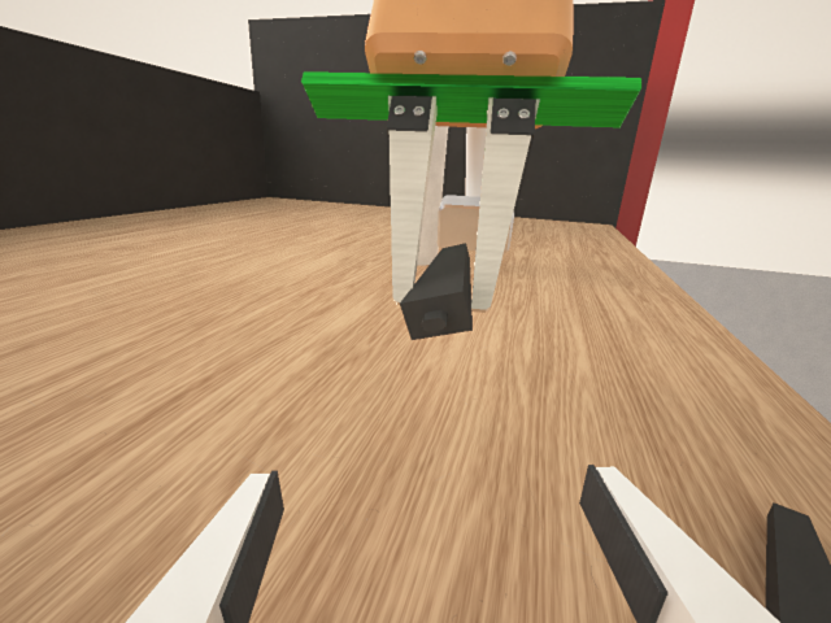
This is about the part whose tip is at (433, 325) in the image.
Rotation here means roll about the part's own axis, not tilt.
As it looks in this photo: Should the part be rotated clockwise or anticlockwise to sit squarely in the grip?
Clockwise
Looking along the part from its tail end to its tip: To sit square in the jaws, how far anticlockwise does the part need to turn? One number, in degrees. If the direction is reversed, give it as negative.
18
